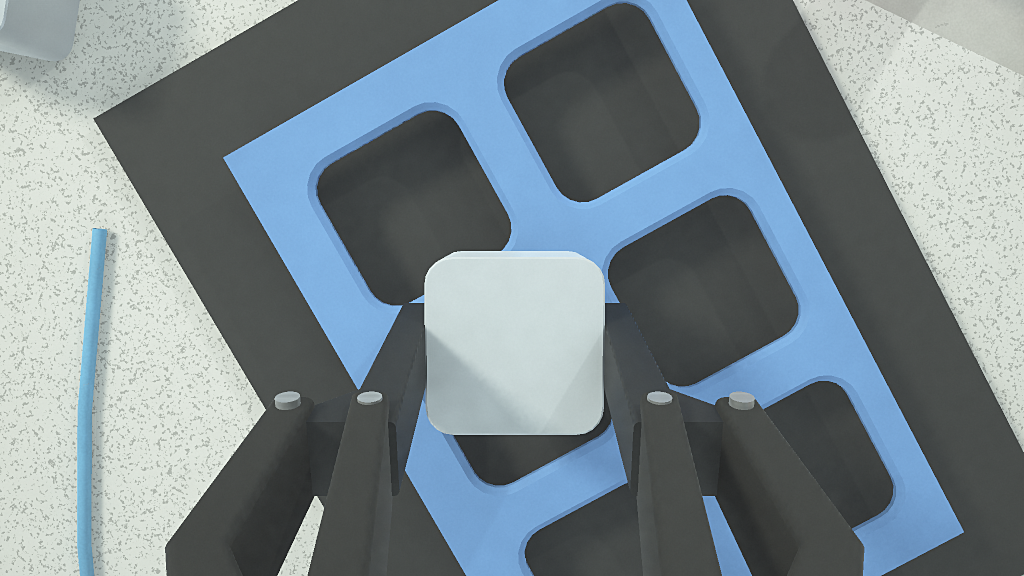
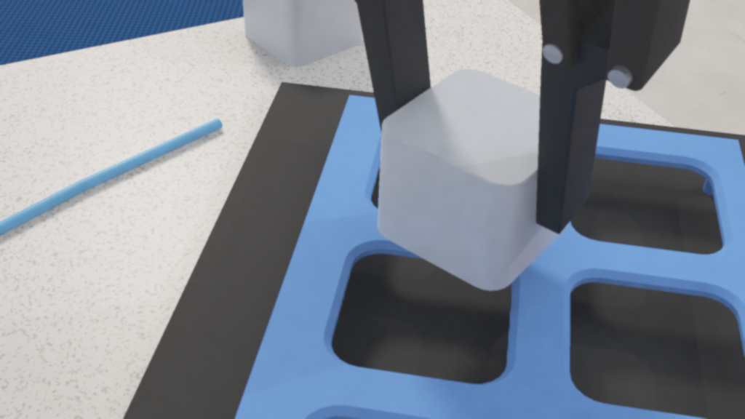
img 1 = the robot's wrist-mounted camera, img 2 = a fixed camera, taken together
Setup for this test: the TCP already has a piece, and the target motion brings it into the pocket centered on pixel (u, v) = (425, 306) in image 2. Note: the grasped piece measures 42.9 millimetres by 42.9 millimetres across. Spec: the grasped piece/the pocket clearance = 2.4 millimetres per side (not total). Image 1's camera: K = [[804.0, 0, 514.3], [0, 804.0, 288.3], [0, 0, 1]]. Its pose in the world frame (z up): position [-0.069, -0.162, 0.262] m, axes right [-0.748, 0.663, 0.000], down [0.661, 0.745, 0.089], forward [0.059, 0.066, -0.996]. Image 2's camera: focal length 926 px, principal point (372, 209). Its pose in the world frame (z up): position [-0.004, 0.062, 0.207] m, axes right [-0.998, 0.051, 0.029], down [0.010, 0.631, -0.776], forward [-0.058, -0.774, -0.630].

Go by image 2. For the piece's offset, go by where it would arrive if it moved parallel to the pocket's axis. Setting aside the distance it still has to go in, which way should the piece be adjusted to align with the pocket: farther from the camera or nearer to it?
Nearer
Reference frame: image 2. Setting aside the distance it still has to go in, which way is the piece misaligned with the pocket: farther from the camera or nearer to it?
Farther
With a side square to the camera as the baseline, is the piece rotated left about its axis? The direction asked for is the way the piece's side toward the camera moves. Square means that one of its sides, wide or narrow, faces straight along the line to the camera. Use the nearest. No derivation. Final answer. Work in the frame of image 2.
yes
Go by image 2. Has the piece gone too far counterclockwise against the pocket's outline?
No
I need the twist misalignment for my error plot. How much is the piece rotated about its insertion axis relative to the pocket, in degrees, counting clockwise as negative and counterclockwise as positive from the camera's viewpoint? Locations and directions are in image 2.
-29°
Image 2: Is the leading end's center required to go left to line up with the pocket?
yes
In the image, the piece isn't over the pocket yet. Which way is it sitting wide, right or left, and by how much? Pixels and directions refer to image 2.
Right, 10.8 mm
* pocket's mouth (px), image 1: (518, 395)
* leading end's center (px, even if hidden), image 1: (514, 327)
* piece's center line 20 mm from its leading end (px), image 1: (514, 337)
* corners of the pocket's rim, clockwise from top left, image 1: (410, 365), (549, 288), (625, 425), (487, 500)
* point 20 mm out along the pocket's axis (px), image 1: (518, 411)
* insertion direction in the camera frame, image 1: [0.00, -0.09, 1.00]
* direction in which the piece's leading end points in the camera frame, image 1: [0.00, -0.09, 1.00]
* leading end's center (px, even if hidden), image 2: (473, 224)
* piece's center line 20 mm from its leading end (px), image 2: (480, 168)
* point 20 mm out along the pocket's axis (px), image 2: (430, 253)
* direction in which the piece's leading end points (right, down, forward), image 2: [-0.03, 0.78, 0.63]
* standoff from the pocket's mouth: 14.9 mm
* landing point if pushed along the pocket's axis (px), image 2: (468, 263)
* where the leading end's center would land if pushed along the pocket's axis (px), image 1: (514, 320)
